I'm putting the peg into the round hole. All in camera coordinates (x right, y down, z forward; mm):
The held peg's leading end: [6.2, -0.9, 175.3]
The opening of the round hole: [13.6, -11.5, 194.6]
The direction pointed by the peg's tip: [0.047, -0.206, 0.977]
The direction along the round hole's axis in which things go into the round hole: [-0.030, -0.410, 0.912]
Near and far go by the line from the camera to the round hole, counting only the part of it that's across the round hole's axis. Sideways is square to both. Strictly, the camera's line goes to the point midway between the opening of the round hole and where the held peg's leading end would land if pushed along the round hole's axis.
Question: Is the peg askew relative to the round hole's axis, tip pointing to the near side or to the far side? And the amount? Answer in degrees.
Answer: 13° to the far side
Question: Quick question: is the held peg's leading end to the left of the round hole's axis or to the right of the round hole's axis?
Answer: left
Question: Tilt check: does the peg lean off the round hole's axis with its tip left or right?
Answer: right
